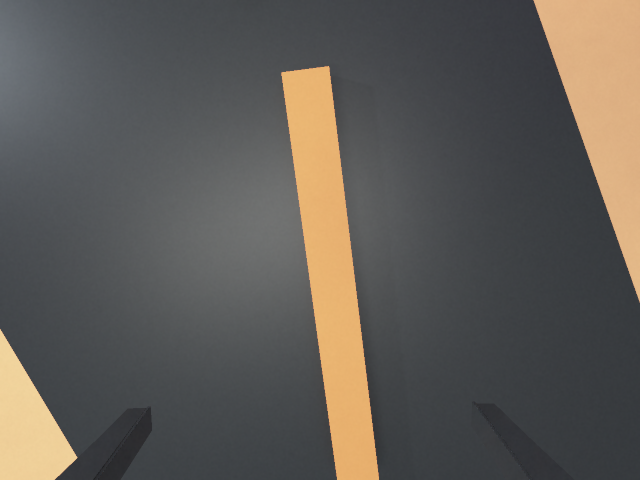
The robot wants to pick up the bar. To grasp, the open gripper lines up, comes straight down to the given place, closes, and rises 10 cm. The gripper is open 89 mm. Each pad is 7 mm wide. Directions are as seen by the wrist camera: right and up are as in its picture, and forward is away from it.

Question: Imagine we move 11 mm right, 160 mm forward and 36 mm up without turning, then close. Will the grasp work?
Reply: Yes

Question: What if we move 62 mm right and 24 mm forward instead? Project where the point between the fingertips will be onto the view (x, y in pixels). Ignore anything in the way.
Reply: (497, 385)

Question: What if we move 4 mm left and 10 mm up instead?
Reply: (300, 379)
